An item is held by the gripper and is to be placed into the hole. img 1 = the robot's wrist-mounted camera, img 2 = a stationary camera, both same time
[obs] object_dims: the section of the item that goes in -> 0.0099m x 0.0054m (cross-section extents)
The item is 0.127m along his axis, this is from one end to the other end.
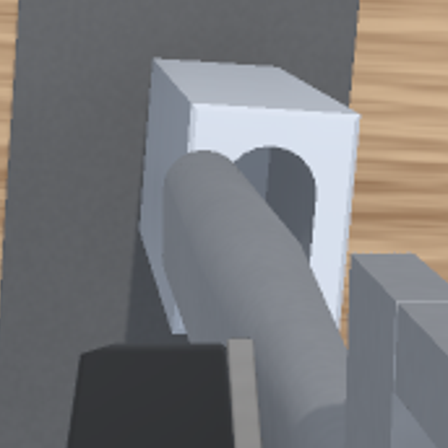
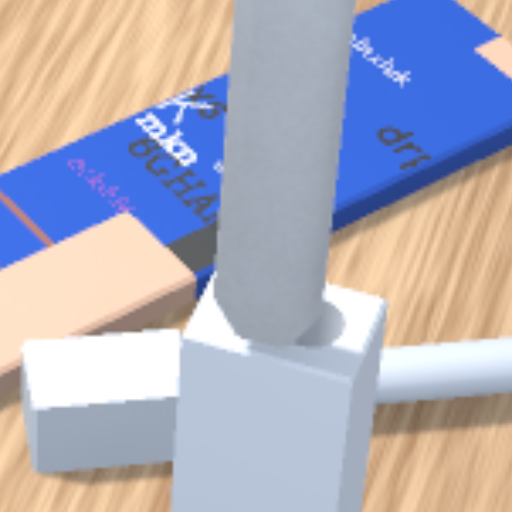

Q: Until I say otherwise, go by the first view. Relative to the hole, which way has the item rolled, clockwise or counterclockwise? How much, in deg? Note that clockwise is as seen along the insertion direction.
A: 4 degrees counterclockwise
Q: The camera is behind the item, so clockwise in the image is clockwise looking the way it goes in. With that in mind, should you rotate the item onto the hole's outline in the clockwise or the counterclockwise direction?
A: Rotate it in the clockwise direction.
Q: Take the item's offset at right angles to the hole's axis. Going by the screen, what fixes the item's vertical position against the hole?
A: Bring it lower
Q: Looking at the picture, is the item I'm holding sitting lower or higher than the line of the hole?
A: higher
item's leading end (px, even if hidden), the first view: (198, 216)
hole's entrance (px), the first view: (265, 225)
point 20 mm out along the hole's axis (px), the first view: (295, 264)
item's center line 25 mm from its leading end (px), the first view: (225, 266)
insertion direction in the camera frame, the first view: [0.00, -0.23, 0.97]
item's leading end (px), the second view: (265, 331)
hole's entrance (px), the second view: (286, 315)
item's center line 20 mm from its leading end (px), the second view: (280, 164)
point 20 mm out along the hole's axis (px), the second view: (301, 151)
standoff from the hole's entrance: 2.2 mm
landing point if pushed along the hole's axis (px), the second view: (263, 348)
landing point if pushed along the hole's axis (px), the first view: (196, 213)
